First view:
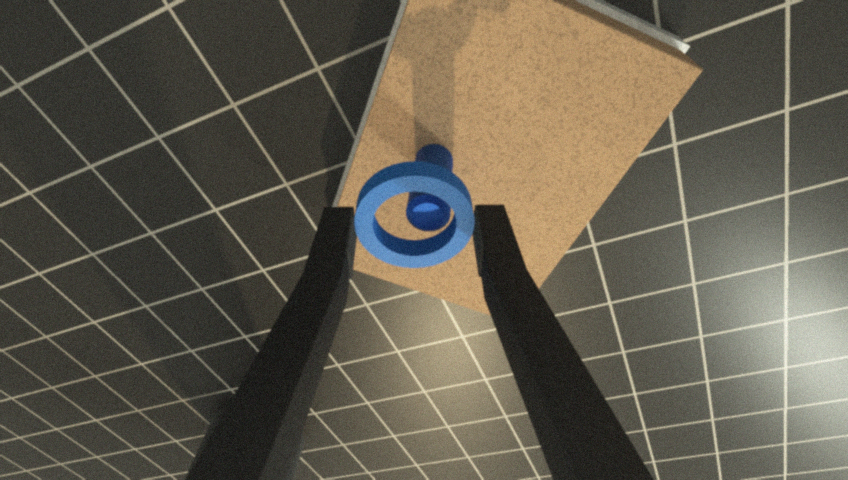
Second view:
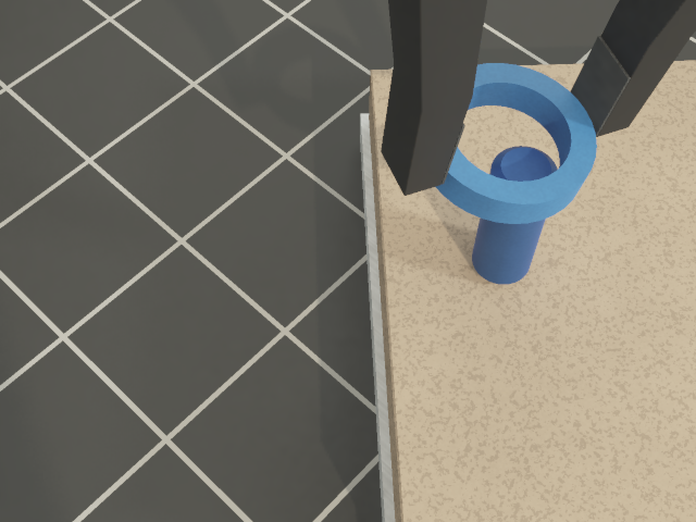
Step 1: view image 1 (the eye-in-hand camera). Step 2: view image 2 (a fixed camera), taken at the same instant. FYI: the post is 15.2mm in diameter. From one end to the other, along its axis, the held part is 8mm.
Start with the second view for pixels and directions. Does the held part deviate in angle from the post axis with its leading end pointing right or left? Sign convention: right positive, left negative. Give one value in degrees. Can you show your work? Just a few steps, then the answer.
Leading end at (501, 152)
10 mm back along its center line: (513, 124)
If it were straight, that would be at (508, 123)
The difference has a component of 5.7 px right
At about 4.75 px/mm, that's 5.7 / 4.75 = 1.2 mm
Its rear end leans asin(1.2 / 10) = 7° that way, so its leading end points left
So: -7
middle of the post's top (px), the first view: (427, 217)
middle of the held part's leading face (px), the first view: (414, 209)
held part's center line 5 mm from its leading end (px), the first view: (414, 219)
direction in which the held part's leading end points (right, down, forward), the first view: [-0.03, -0.66, 0.75]
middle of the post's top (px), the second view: (526, 167)
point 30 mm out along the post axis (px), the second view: (551, 73)
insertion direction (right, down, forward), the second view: [0.00, 0.52, 0.85]
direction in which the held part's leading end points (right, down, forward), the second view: [-0.12, 0.49, 0.86]
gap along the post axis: 2.4 mm
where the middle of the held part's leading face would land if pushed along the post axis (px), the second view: (499, 159)
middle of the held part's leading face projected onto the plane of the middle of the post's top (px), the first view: (415, 205)
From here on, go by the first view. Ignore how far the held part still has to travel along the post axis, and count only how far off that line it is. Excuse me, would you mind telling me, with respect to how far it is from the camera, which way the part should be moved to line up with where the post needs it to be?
Farther from the camera
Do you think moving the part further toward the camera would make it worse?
Yes
